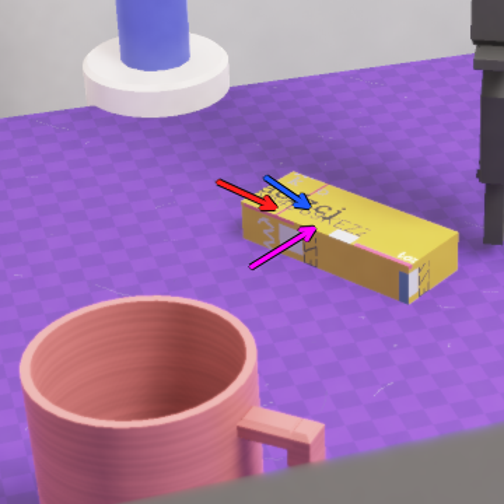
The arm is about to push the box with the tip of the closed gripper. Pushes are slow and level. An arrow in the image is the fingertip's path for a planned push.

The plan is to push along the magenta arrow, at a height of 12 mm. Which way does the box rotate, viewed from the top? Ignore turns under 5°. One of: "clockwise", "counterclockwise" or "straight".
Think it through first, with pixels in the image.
The push goes from (251, 266) to (313, 228).
In the image, it goes mostly right.
The center of mass is at (348, 235).
The push's line passes above the center of mass.
Pushing right, above the center of mass, turns it clockwise.
Answer: clockwise
